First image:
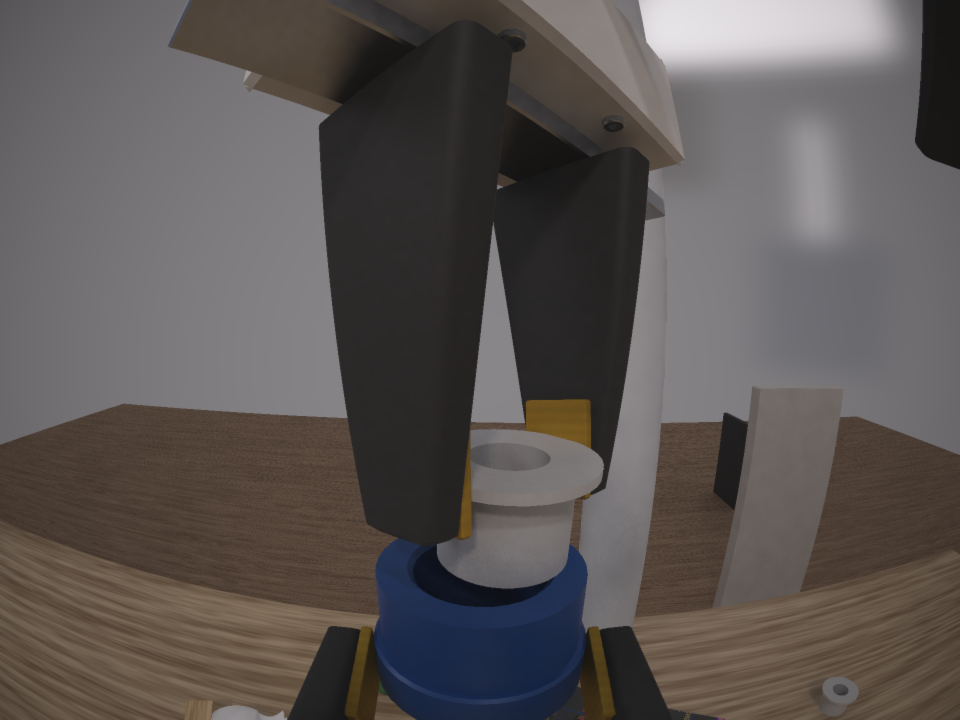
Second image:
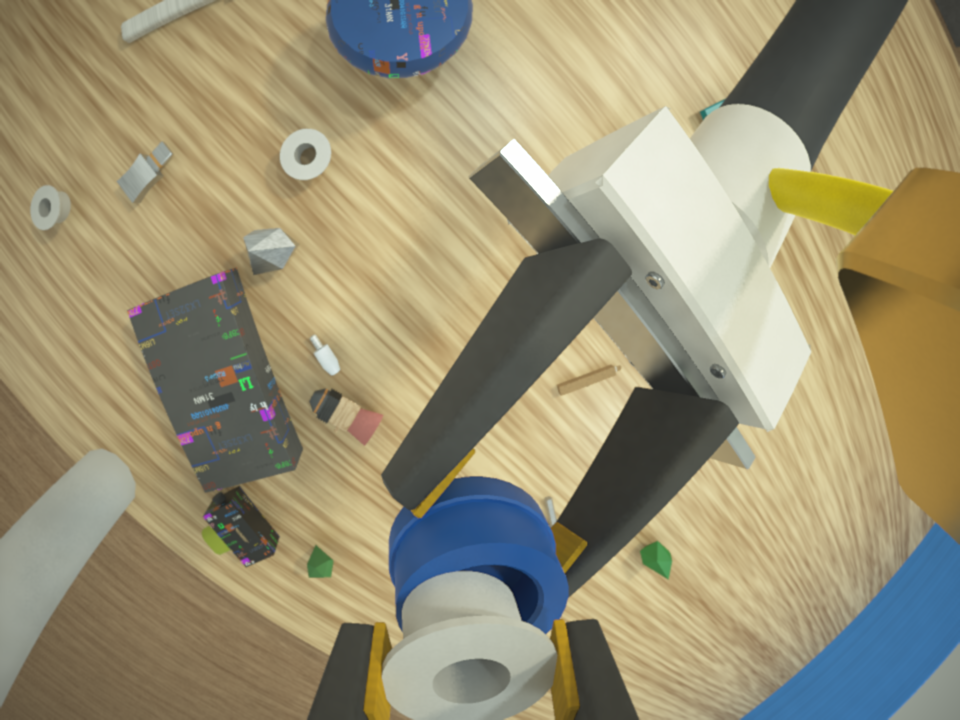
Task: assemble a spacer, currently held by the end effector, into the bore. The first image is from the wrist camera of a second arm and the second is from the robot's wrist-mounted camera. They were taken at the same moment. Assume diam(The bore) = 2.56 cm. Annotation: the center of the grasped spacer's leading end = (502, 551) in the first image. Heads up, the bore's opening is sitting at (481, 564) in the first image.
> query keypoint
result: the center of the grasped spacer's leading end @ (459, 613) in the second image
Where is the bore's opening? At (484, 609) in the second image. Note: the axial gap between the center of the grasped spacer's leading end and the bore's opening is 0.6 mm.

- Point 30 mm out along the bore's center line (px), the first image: (484, 408)
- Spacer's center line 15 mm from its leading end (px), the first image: (507, 481)
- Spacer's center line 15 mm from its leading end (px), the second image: (468, 663)
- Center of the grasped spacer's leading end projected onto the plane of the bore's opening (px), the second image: (458, 611)
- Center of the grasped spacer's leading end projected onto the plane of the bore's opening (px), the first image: (502, 554)
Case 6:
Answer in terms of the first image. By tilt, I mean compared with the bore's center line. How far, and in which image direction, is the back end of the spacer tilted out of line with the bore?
2° to the right
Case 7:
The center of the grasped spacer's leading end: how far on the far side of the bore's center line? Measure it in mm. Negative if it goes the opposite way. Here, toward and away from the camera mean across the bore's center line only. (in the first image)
4.1
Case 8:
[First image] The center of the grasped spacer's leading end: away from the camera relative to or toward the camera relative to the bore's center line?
Away
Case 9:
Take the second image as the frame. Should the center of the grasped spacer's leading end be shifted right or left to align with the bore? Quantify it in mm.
Right, 5.6 mm
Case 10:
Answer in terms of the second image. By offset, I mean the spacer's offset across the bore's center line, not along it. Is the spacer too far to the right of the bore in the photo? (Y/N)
N
